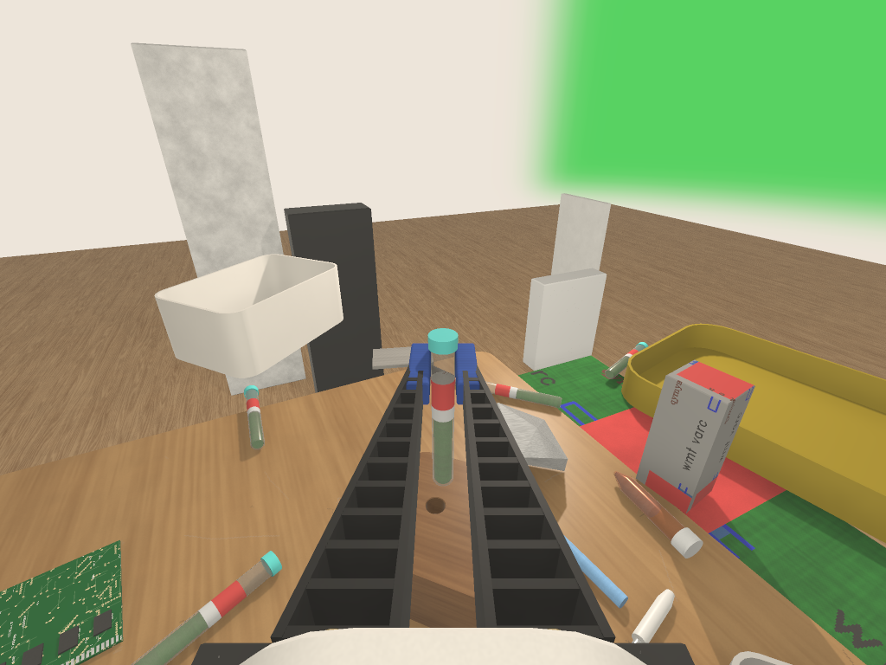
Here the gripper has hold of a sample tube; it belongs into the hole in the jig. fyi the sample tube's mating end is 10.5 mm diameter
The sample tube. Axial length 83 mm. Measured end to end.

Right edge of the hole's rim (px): [445, 505]
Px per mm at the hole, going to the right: 1.7
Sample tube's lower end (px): [443, 478]

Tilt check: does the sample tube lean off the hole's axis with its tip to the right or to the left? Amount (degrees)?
0°
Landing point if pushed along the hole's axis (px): [443, 524]

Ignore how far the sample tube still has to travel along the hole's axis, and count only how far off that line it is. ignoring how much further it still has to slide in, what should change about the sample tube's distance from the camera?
make it farther
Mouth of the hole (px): [435, 505]
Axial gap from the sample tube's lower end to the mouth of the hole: 35 mm

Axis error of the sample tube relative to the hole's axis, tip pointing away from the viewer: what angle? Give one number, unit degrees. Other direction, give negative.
0
